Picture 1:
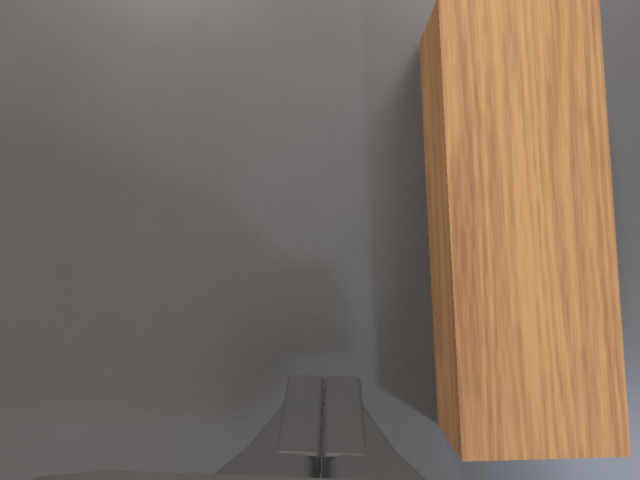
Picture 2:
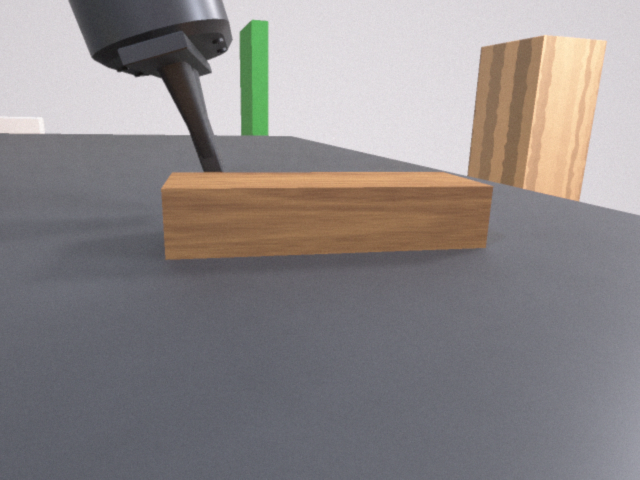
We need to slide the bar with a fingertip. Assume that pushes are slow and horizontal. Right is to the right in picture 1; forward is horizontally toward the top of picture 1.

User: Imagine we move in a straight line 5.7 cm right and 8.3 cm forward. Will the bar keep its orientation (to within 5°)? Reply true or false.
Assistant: false

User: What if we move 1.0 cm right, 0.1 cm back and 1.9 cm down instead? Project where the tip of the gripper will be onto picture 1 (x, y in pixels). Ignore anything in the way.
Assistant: (355, 374)

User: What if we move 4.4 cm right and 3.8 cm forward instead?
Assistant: (483, 253)
